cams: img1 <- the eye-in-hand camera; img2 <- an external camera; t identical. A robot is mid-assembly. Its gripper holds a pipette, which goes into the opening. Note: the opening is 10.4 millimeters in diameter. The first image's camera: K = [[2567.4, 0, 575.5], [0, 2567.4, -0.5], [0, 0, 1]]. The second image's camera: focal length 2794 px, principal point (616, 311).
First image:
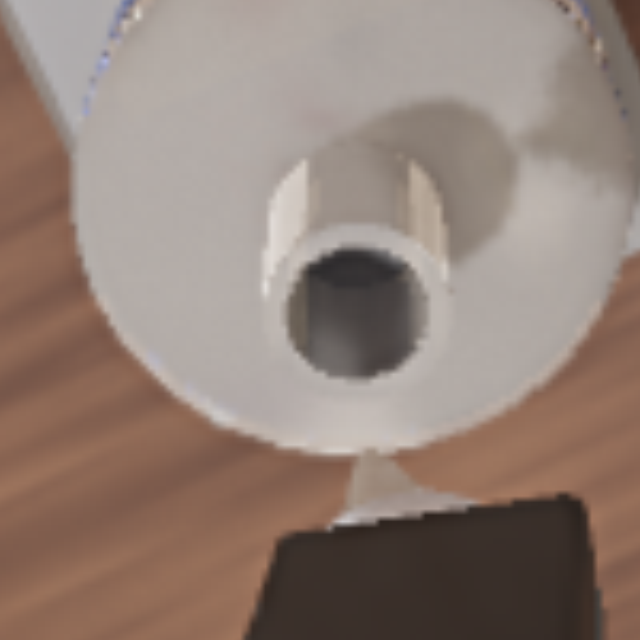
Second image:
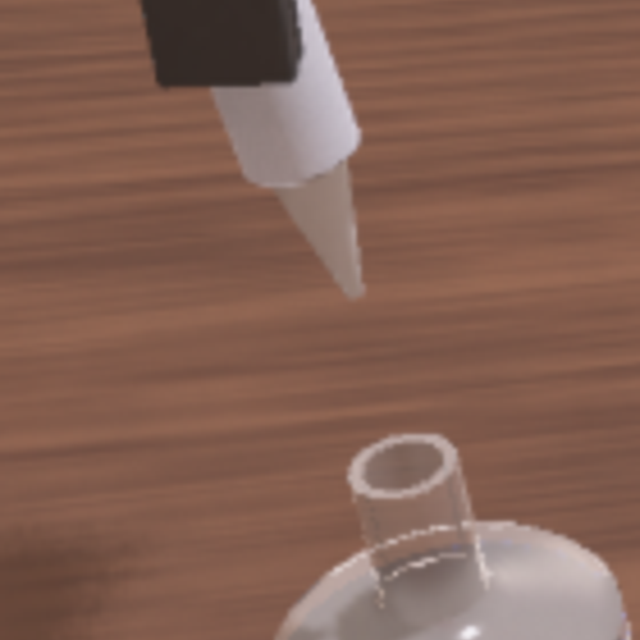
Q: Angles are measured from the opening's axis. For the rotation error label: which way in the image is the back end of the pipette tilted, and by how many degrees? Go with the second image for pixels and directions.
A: Left, 6°

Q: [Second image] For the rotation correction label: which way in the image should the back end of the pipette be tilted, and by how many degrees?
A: Right, 6°

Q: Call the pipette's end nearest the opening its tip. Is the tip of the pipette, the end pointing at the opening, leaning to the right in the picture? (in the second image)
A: Yes

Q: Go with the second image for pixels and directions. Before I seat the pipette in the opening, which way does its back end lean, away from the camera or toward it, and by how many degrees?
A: Away from the camera, by 3 degrees.
